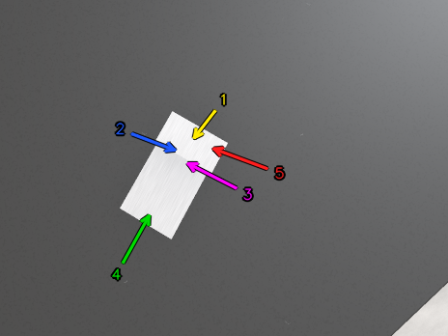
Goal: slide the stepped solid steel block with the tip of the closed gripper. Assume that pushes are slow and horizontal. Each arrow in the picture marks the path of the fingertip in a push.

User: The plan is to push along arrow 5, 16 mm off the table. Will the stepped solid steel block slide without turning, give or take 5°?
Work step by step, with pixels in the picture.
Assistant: The push goes from (266, 168) to (214, 148).
In the picture, it goes mostly left.
The center of mass is at (180, 160).
The push's line passes above the center of mass.
Pushing left, above the center of mass, turns it counterclockwise.
Answer: No.
